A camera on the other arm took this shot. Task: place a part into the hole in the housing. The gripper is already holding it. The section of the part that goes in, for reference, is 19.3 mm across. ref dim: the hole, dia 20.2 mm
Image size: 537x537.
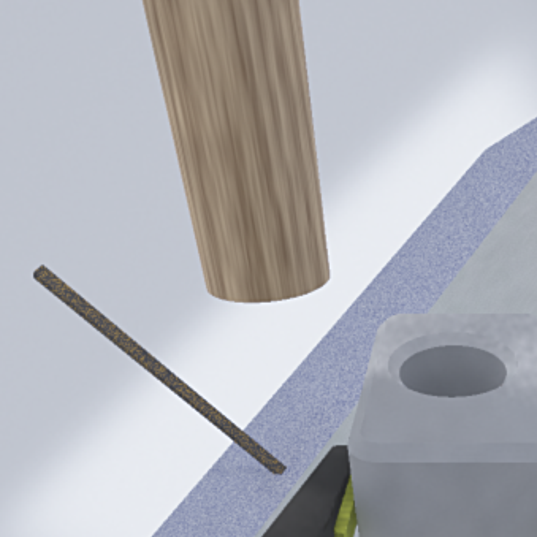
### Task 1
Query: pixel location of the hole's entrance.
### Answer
(452, 361)
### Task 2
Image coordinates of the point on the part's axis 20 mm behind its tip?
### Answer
(247, 149)
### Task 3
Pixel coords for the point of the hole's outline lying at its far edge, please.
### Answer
(445, 337)
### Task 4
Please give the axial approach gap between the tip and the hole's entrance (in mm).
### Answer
19.0
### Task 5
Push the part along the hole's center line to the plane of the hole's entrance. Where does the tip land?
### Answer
(287, 380)
